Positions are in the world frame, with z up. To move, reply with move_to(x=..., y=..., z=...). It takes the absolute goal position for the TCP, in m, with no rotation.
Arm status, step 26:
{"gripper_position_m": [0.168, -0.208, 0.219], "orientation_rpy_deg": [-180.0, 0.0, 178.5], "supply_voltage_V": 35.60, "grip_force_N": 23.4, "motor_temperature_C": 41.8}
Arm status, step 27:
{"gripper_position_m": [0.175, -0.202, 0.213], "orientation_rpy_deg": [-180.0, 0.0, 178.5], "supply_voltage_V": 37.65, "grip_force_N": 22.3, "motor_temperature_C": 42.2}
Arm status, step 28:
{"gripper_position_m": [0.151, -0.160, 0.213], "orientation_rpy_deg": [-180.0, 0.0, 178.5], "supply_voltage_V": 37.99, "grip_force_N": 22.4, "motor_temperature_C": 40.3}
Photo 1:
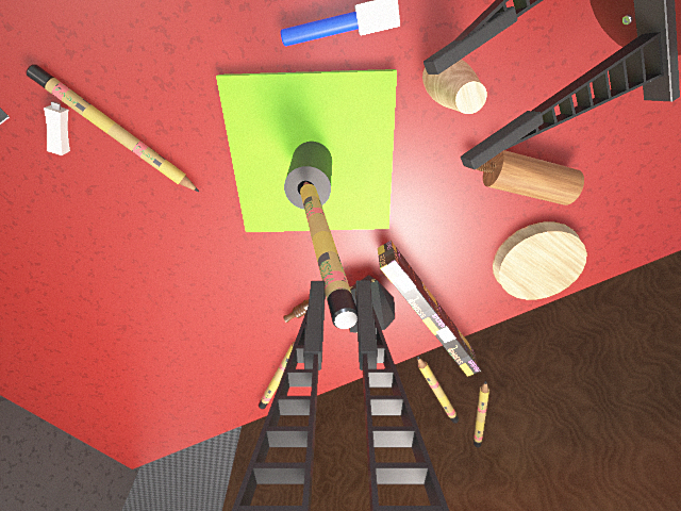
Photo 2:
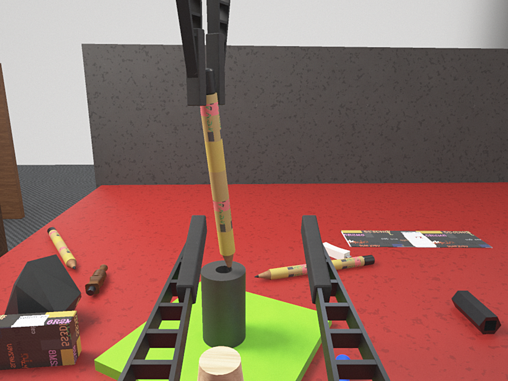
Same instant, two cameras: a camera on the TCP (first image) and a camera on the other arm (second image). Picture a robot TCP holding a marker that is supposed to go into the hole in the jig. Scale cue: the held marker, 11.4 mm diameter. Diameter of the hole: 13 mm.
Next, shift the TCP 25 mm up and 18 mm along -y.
move_to(x=0.151, y=-0.178, z=0.238)
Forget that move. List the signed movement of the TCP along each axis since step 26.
[-0.017, 0.048, -0.006]
